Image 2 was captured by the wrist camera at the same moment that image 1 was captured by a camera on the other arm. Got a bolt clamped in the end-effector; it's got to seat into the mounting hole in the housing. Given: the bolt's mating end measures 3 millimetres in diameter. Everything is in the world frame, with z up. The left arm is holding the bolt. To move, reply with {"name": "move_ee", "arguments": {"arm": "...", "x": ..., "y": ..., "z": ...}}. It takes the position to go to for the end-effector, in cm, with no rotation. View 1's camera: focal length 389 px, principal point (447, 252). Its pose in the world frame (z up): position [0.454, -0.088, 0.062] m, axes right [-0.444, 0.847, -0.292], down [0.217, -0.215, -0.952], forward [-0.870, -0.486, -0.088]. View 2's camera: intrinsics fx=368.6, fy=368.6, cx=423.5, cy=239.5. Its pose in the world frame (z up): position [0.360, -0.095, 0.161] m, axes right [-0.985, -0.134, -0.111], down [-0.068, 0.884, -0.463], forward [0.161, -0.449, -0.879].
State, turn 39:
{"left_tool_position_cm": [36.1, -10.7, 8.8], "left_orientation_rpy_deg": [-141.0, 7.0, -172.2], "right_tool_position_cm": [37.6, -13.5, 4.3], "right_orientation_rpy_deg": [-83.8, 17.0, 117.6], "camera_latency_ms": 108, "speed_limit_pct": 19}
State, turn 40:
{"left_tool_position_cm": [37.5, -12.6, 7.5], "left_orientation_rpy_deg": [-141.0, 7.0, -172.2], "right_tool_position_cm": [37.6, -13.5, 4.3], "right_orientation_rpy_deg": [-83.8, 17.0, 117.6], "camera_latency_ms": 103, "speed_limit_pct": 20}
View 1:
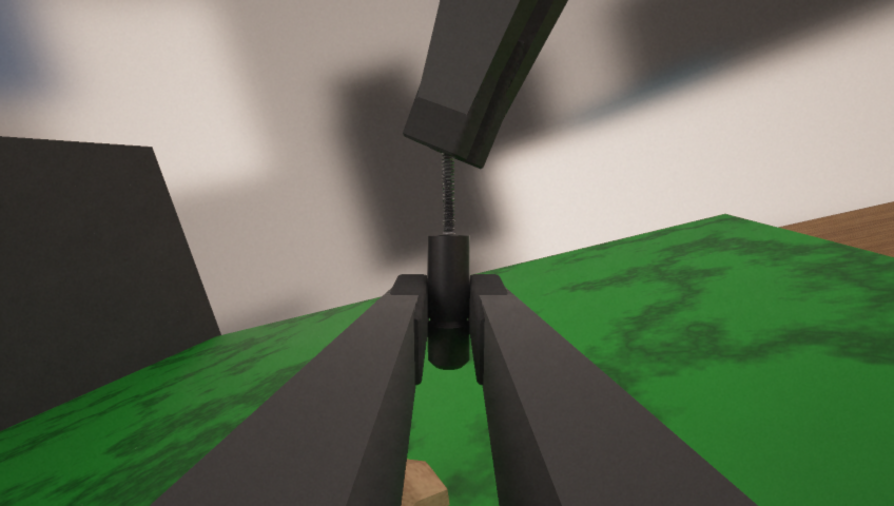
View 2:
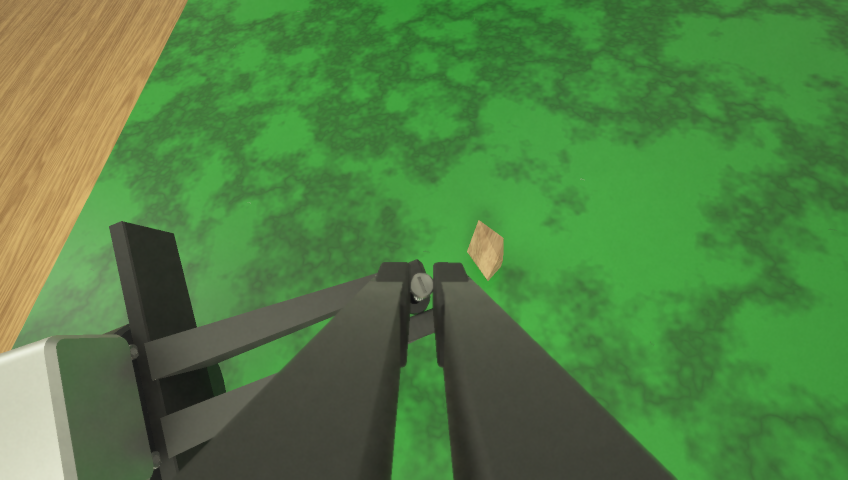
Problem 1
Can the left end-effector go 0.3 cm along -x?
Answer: {"name": "move_ee", "arguments": {"arm": "left", "x": 37.2, "y": -12.6, "z": 7.5}}
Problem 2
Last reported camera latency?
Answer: 103 ms
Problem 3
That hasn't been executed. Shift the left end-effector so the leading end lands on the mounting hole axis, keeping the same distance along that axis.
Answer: {"name": "move_ee", "arguments": {"arm": "left", "x": 37.6, "y": -12.5, "z": 7.5}}
